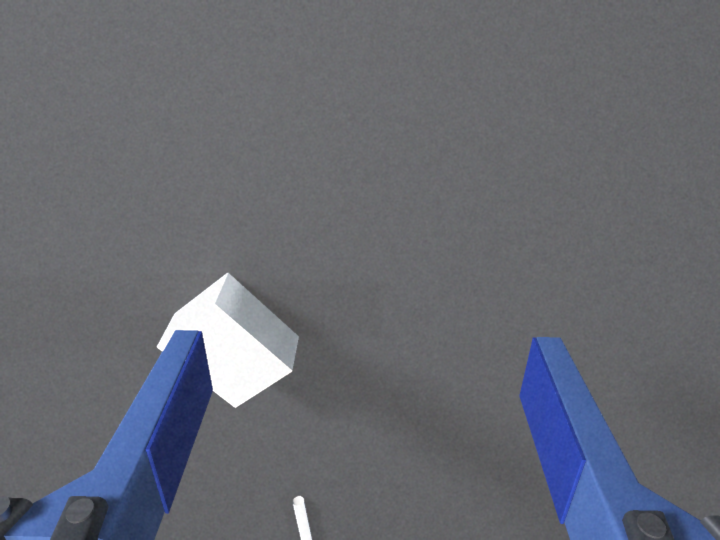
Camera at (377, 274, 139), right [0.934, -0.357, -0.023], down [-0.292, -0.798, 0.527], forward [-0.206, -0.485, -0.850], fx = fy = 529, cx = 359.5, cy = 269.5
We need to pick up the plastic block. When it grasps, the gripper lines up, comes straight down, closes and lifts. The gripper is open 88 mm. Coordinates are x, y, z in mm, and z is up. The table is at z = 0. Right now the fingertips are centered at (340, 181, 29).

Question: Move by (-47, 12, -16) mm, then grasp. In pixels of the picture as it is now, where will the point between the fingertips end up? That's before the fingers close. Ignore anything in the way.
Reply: (211, 341)

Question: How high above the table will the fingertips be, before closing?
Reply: 13 mm

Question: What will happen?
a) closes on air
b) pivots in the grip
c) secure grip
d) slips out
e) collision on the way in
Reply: c

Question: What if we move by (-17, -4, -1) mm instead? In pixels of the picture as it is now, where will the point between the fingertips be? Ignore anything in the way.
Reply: (317, 386)

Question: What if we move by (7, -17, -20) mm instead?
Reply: (404, 354)

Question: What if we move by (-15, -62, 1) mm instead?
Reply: (389, 506)

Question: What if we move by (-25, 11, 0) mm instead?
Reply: (268, 359)
